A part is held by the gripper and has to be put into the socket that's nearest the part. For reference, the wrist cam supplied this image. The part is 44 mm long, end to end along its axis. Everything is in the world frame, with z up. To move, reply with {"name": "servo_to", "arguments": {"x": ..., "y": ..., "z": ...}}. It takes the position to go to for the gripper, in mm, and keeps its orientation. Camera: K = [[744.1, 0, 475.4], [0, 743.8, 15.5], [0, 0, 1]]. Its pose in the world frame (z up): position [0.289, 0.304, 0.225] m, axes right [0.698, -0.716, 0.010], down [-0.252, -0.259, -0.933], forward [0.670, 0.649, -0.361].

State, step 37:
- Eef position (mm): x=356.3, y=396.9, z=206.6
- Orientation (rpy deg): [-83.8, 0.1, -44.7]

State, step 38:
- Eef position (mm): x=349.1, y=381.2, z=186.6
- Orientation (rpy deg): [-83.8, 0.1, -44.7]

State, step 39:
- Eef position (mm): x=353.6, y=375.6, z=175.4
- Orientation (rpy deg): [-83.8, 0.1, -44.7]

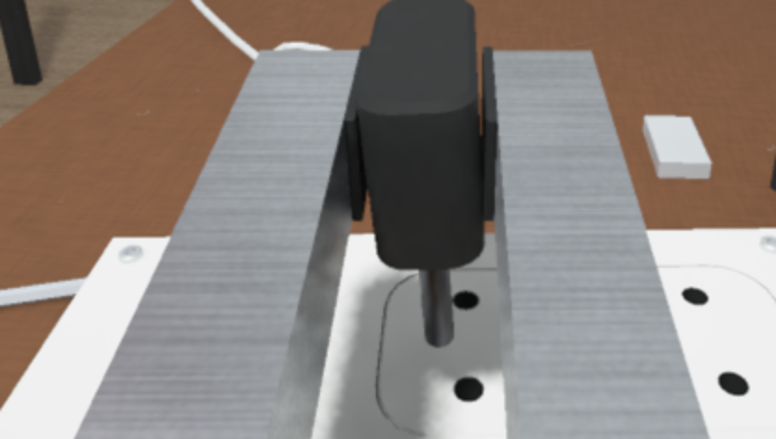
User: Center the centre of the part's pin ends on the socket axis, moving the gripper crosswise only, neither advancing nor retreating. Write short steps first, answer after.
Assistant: Now at x=353.6, y=375.6, z=175.4
Move by x=3.1, y=-2.9, z=0.0
x: 353.6 + 3.1 = 356.7
y: 375.6 - 2.9 = 372.7
z: 175.4 + 0.0 = 175.4
Final answer: {"name": "servo_to", "arguments": {"x": 356.7, "y": 372.7, "z": 175.4}}

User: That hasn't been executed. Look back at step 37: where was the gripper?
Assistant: x=356.3, y=396.9, z=206.6

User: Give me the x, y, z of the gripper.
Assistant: x=353.6, y=375.6, z=175.4

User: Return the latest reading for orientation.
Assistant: [-83.8, 0.1, -44.7]
